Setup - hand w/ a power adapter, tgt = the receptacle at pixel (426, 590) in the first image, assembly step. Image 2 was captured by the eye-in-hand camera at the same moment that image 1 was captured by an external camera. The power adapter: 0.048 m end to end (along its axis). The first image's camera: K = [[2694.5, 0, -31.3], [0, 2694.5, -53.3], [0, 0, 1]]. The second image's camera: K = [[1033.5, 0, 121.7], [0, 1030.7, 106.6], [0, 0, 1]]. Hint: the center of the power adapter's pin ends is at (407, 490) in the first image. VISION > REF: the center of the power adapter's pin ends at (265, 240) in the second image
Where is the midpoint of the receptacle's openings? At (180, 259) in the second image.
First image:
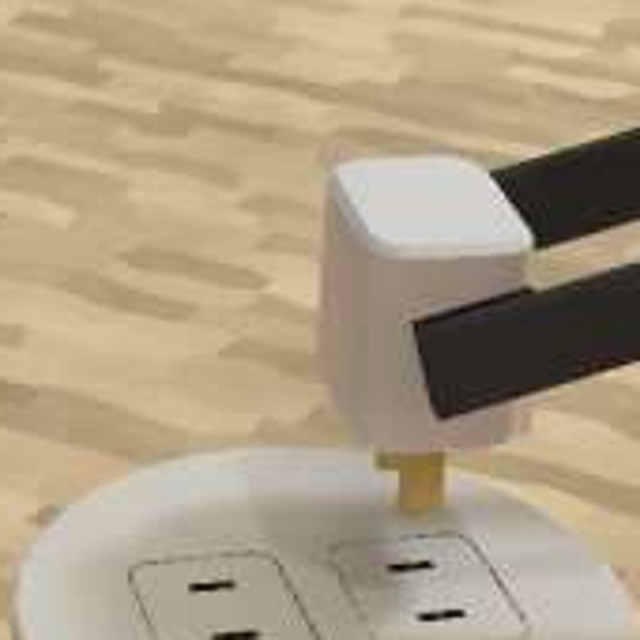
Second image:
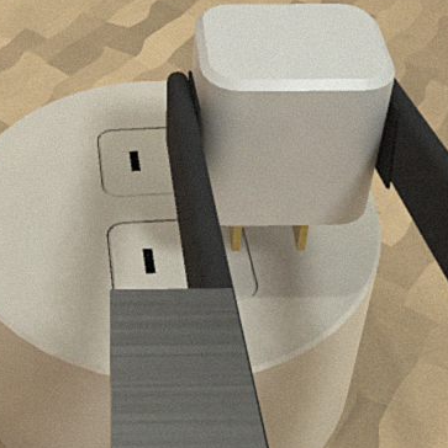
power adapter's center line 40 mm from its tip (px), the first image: (424, 249)
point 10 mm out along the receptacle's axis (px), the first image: (430, 530)
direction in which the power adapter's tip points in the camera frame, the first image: [-0.01, 0.94, 0.34]
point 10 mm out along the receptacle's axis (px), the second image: (182, 223)
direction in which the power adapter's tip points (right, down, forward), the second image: [-0.01, 0.78, 0.62]
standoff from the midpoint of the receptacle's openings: 6.6 mm
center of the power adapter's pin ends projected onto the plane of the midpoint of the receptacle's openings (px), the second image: (262, 263)
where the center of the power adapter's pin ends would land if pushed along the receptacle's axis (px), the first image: (404, 529)

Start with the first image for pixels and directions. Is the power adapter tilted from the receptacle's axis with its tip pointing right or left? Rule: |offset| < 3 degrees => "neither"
neither

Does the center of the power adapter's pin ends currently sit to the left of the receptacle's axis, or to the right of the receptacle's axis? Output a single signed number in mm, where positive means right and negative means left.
-3.8

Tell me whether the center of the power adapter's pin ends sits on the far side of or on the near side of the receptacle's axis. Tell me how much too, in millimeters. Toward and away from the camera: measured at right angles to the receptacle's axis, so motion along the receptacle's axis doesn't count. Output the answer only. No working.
far side, 16.0 mm
